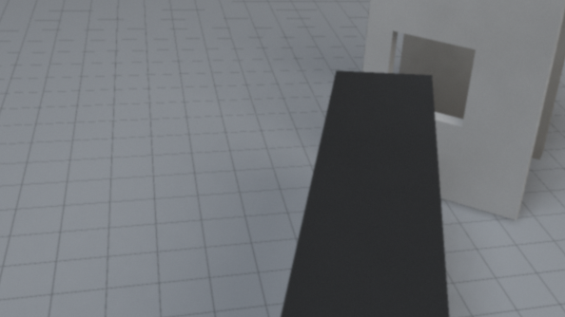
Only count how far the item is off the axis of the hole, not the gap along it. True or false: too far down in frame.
False
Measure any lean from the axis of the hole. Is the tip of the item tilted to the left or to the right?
The tip is tilted to the left.
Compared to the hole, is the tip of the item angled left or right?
Left.
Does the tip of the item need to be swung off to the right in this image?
Yes.
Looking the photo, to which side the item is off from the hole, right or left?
Left
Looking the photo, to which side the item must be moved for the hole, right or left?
Right
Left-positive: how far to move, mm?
-3.9 mm
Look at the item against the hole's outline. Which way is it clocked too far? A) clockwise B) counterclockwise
B
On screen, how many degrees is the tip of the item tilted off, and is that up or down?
2°, up
